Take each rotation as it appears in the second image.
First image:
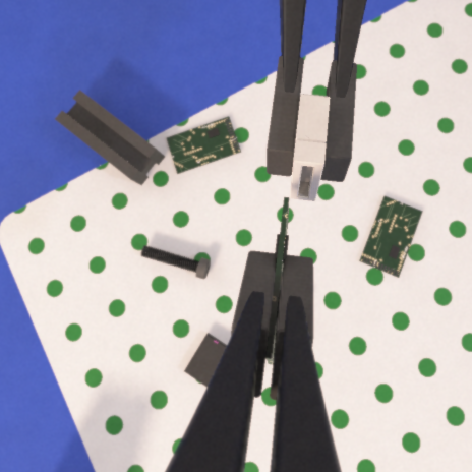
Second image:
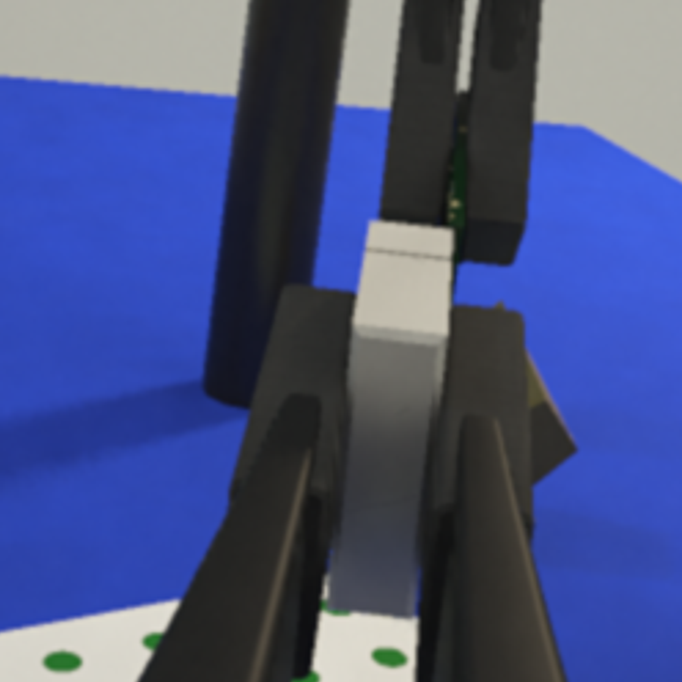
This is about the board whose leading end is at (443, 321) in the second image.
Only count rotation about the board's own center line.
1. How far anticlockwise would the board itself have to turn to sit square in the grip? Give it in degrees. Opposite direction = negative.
2
